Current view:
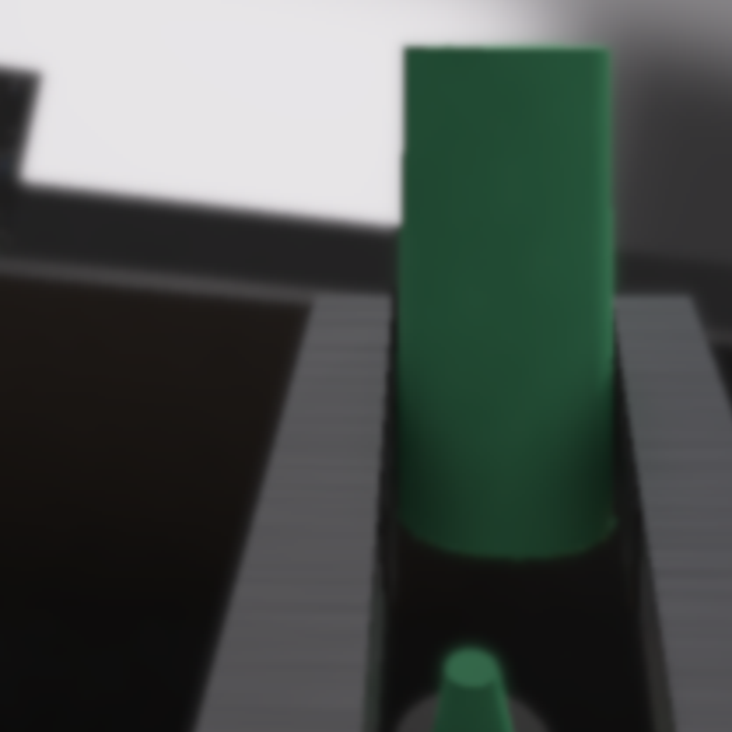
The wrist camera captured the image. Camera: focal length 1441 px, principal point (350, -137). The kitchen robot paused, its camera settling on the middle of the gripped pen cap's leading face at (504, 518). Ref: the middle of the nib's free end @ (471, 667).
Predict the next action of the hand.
Tilt the gripped pen cap's tail end 15 degrees toward the camera, pivoting on its leading end. Move the gripped pen cap 0.0030 m left. Then slide it straight on.

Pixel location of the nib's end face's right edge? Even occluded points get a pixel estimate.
(497, 668)

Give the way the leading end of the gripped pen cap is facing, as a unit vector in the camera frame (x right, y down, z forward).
[-0.01, 0.99, -0.10]

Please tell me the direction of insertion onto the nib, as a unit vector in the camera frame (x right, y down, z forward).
[0.03, 0.99, 0.16]

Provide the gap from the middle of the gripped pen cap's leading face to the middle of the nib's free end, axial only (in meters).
0.0145 m

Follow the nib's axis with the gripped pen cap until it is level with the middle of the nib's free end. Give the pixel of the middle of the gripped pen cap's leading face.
(505, 666)
